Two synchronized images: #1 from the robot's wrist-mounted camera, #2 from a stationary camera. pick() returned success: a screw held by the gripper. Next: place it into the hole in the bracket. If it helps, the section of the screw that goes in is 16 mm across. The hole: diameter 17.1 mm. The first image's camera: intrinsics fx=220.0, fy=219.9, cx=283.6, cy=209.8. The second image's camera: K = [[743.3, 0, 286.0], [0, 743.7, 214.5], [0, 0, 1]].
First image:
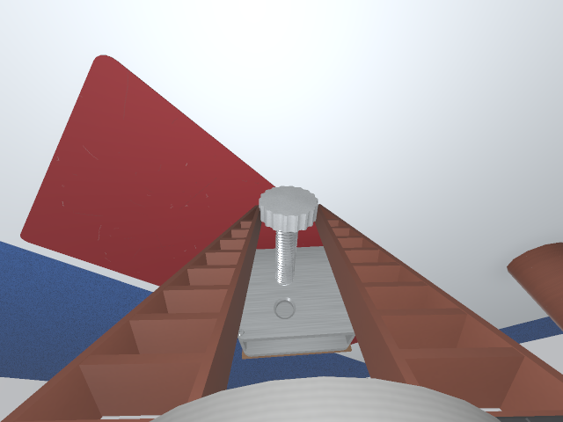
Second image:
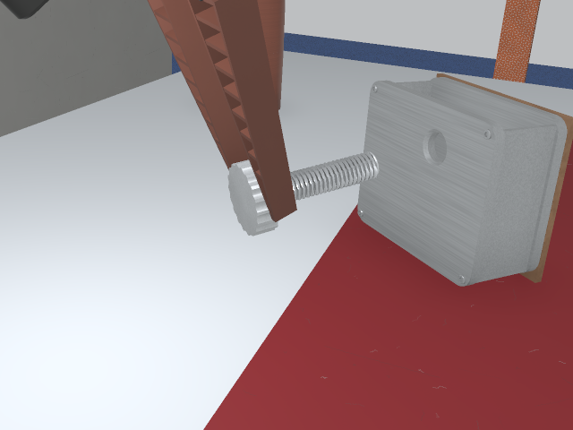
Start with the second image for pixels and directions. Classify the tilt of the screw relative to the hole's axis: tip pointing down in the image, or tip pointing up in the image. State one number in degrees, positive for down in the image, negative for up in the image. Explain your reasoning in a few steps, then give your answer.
Tip at (372, 165)
50 mm back along its center line: (290, 187)
If it were straight, that would be at (292, 174)
The difference has a component of 12.2 px down in the image
At about 1.92 px/mm, that's 12.2 / 1.92 = 6.4 mm
Its back end leans asin(6.4 / 50) = 7° that way, so its tip points up in the image
Final answer: -7
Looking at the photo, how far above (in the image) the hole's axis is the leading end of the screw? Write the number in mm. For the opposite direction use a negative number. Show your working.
Tip at (372, 165), hole at (434, 147)
Gap along the axis ≈ 42.3 mm
Pushed straight in, it lands at (432, 157)
Its miss has a component of 10.0 px down in the image
Scale that way ≈ 1.75 px/mm
Offset = 10.0 / 1.75 = 5.7 mm
Final answer: -5.7
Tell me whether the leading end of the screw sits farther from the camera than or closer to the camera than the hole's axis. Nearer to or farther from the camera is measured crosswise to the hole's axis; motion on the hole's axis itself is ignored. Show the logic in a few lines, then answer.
The second image: tip at (372, 165), hole at (434, 147)
The first image: tip at (284, 278), hole at (284, 307)
Let g be the gap along the axis, d the offset away from the second image's camera, and s the offset downward in the second image
s ≈ 5.7 mm
In the second image it looks 34.3 mm out along the axis: 0.77 g + 0.63 d - 0.01 s = 34.3
In the first image it looks -0.2 mm across the axis (right is positive): 0.9 d - 0.43 s = -0.2
Solving: g = 42.6 mm, d = 2.5 mm
Final answer: farther
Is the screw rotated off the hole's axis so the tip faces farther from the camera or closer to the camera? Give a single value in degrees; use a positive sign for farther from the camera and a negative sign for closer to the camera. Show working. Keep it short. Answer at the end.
Tip at (372, 165)
50 mm back along its center line: (290, 187)
If it were straight, that would be at (292, 174)
The difference has a component of 4.5 px farther from the camera
At about 0.91 px/mm, that's 4.5 / 0.91 = 4.9 mm
Its back end leans asin(4.9 / 50) = 6° that way, so its tip points closer to the camera
Final answer: -6
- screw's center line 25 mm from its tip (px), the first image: (285, 257)
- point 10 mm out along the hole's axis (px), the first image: (284, 303)
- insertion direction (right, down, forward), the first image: [0.00, 0.74, 0.68]
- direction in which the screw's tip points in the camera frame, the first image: [-0.03, 0.83, 0.55]
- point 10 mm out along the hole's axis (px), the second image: (420, 149)
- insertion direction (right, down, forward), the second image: [0.88, -0.13, 0.46]
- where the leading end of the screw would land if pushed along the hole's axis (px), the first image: (284, 301)
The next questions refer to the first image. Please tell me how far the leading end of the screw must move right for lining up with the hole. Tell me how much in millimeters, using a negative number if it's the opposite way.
0.2
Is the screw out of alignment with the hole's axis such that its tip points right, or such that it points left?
left
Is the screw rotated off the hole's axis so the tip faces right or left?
left
